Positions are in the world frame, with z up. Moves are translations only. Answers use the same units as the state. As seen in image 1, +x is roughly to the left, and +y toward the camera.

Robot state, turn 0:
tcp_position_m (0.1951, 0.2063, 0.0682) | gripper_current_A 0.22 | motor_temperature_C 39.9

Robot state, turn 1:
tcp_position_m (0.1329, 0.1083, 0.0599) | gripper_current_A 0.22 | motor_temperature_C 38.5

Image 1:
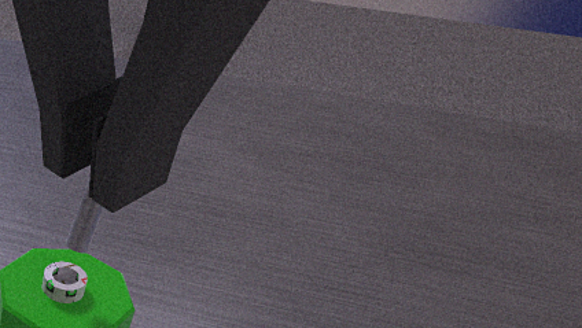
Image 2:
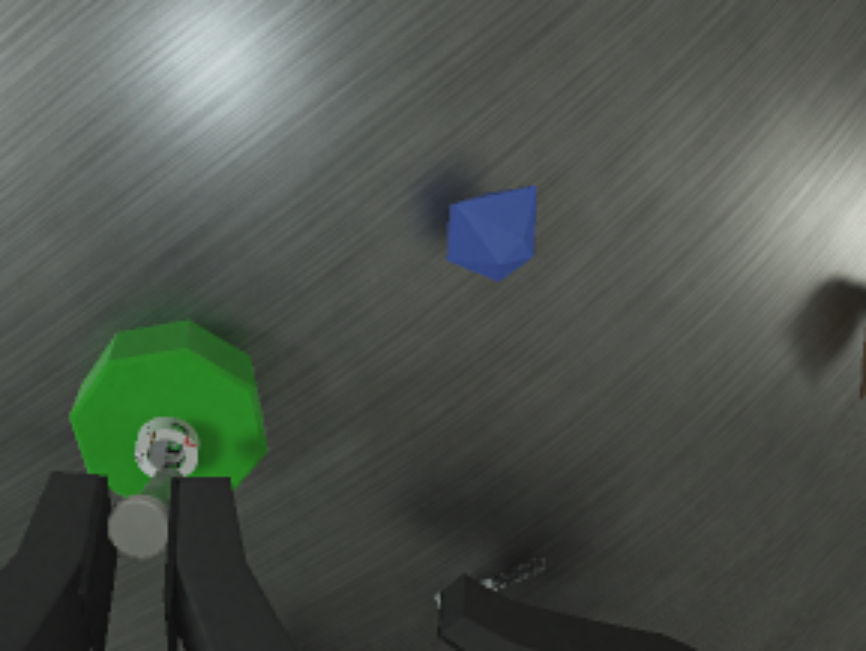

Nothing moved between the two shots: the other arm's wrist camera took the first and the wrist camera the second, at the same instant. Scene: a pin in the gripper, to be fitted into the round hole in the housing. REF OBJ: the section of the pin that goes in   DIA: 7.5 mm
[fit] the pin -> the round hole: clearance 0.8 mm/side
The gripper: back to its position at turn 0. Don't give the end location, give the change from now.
(0.0622, 0.0980, 0.0083)
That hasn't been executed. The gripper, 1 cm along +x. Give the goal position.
(0.1429, 0.1083, 0.0599)
